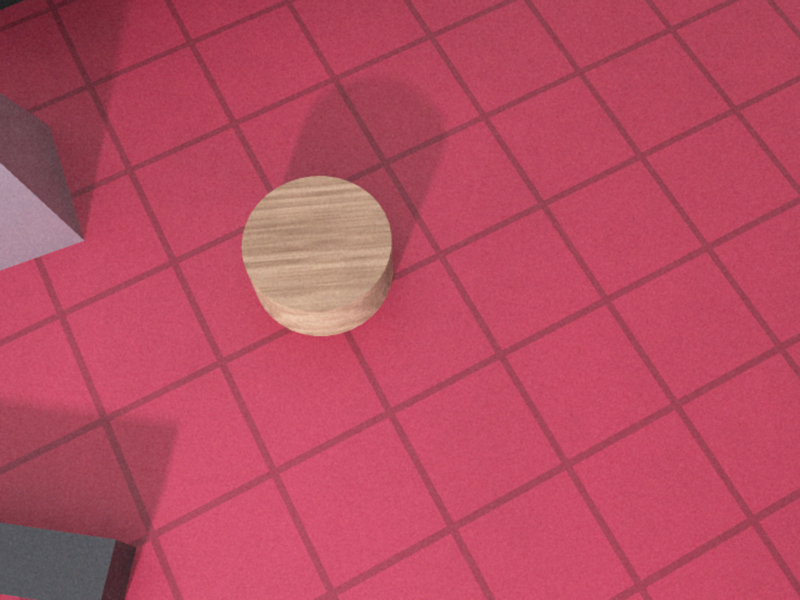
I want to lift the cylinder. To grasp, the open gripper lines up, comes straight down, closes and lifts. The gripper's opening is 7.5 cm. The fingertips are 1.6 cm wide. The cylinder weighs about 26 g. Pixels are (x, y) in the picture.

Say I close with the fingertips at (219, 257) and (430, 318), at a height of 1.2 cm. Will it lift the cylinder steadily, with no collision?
Yes.
